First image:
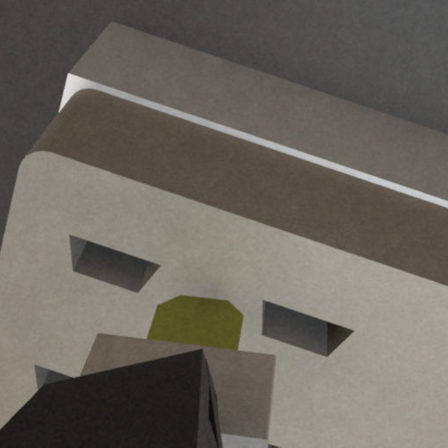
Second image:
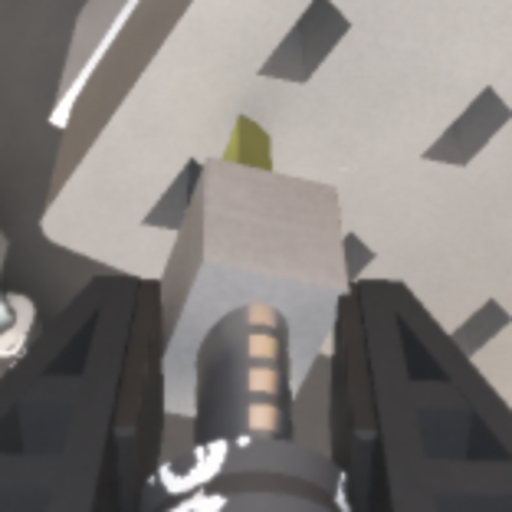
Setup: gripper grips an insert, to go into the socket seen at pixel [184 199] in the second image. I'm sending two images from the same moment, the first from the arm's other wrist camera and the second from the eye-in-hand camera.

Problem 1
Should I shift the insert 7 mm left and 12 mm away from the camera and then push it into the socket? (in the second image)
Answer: Not yet. Twist the insert 14.8° clockwise, as seen from its tail end. Then make that move, and push it straight in.
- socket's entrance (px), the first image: [110, 266]
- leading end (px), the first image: [203, 305]
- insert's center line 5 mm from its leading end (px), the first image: [198, 326]
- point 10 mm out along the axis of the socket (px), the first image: [92, 306]
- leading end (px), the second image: [241, 136]
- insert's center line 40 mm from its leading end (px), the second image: [242, 427]
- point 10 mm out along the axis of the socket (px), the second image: [180, 256]
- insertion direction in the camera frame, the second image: [-0.02, -0.55, 0.84]
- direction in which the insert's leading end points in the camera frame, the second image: [-0.02, -0.55, 0.83]
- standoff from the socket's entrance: 2 mm
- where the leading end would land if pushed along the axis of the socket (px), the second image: [241, 126]
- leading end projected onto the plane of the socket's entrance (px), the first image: [205, 297]
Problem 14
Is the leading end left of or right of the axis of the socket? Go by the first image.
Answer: right
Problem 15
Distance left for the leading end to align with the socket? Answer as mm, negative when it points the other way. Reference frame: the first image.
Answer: 14
